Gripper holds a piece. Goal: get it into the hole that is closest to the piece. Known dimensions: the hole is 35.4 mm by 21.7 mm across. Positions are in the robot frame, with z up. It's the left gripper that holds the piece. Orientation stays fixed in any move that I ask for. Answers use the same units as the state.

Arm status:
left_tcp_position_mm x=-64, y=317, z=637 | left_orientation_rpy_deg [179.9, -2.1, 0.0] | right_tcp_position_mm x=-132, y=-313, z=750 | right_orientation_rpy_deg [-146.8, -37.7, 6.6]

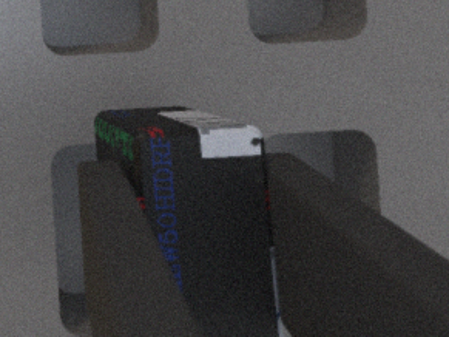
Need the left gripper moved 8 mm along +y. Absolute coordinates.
x=-64, y=325, z=637
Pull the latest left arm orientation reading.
[179.9, -2.1, 0.0]
